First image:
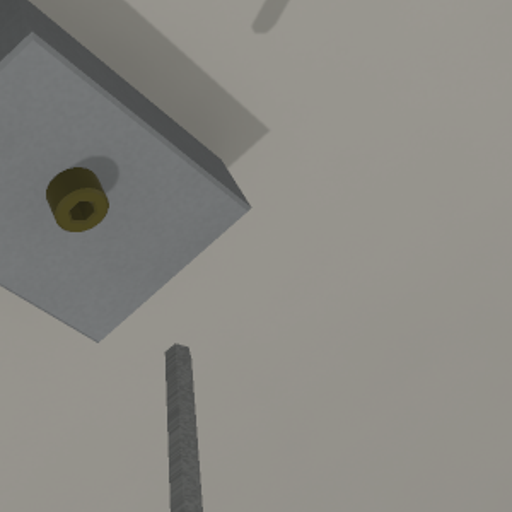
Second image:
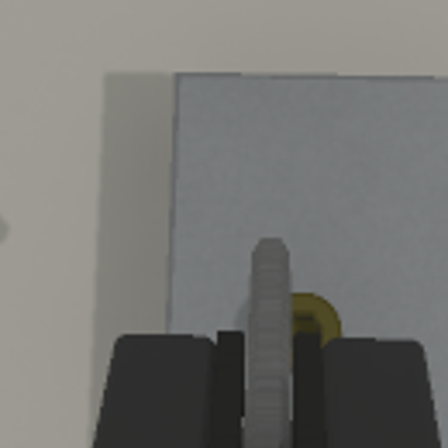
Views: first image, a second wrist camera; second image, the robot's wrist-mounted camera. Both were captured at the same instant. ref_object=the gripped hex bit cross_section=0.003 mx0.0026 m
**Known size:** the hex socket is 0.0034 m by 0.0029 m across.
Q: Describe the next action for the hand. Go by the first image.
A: Swing the gripped hex bit's back end 11.6° right and 23.5° away from the camera, pivoting on its tip. Shift the gripped hex bit 2.9 mm left and 1.7 mm toward the camera. Then slide it straight in.

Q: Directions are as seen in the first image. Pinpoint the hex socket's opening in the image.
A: (83, 212)

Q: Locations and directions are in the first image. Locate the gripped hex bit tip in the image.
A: (178, 354)

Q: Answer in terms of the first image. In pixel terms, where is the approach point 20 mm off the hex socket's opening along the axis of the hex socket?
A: (135, 326)

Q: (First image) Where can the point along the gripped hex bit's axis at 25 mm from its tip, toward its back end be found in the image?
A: (186, 498)

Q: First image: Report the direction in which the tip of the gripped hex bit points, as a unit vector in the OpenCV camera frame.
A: [-0.01, -0.30, 0.95]

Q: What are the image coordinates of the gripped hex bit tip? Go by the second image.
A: (270, 253)

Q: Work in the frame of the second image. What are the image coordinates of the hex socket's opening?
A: (302, 330)

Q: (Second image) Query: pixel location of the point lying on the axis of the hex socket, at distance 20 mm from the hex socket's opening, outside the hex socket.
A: (297, 297)

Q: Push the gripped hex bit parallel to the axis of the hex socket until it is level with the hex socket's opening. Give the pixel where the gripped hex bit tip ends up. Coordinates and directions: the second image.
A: (280, 299)

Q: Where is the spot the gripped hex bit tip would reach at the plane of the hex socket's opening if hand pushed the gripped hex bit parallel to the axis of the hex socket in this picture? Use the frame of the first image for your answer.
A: (109, 211)
